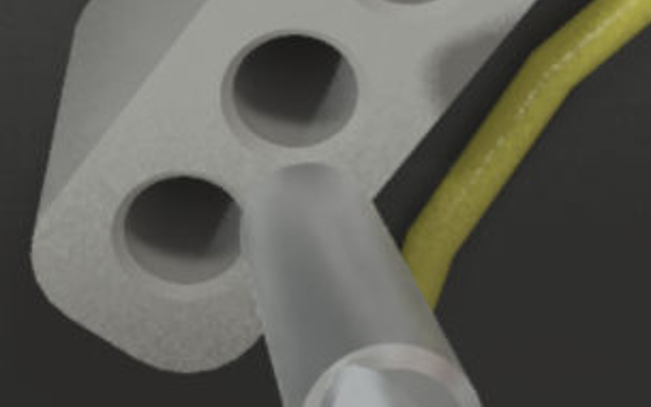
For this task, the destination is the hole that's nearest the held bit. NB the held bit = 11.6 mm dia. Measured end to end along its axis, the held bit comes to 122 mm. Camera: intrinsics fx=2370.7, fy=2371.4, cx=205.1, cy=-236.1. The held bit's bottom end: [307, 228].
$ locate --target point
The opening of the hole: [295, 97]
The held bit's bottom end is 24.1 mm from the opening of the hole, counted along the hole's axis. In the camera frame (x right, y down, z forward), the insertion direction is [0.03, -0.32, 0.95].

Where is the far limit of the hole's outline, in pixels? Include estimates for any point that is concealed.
[295, 153]

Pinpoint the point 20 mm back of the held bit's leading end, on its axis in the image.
[332, 291]

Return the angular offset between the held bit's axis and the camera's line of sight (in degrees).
14°

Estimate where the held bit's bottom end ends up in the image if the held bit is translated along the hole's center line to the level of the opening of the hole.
[306, 96]

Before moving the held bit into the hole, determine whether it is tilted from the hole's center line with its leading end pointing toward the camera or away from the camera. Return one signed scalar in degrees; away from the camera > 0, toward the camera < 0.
17

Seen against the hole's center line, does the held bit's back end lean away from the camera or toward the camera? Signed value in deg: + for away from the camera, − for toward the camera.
-17

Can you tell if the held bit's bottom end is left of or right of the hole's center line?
Right

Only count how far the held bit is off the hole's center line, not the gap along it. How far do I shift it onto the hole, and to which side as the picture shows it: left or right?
1.0 mm to the left

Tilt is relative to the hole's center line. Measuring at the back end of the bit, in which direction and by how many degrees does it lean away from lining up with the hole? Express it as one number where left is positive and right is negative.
-5°

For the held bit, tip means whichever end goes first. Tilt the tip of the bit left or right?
Right

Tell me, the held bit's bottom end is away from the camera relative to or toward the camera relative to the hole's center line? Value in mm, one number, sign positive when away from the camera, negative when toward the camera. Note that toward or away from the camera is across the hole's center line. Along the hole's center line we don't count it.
0.0
